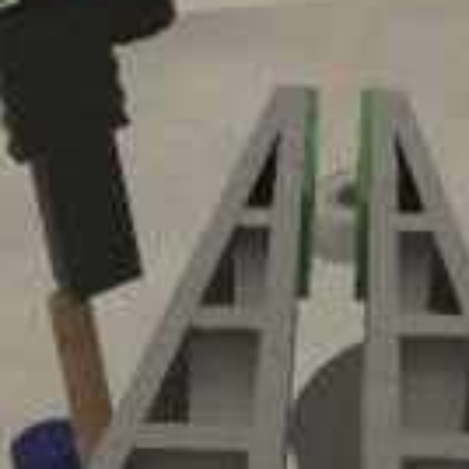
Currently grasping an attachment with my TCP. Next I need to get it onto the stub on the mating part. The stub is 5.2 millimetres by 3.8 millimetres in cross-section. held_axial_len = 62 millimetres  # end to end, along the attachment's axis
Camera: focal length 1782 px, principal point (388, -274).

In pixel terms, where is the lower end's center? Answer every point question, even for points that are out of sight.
(99, 279)
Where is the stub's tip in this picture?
(66, 290)
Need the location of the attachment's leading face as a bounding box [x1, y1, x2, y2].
[53, 253, 145, 306]
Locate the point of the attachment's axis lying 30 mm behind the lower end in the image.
(52, 53)
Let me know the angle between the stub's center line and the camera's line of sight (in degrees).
62°
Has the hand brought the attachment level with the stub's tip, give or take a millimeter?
Yes
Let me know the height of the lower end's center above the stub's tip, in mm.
0.2 mm
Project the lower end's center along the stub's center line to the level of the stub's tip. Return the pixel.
(99, 281)
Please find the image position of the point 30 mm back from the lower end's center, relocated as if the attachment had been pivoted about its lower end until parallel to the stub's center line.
(54, 55)
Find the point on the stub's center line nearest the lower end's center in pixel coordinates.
(66, 288)
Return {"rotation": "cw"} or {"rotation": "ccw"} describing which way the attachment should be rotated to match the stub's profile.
{"rotation": "cw"}
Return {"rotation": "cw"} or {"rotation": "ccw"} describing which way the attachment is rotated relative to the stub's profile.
{"rotation": "ccw"}
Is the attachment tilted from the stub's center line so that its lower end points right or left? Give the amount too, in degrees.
0°
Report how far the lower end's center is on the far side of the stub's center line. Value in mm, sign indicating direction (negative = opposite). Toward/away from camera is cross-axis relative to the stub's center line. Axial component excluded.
0.1
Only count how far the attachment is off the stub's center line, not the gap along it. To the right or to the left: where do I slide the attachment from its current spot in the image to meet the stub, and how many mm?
To the left, 4.1 mm
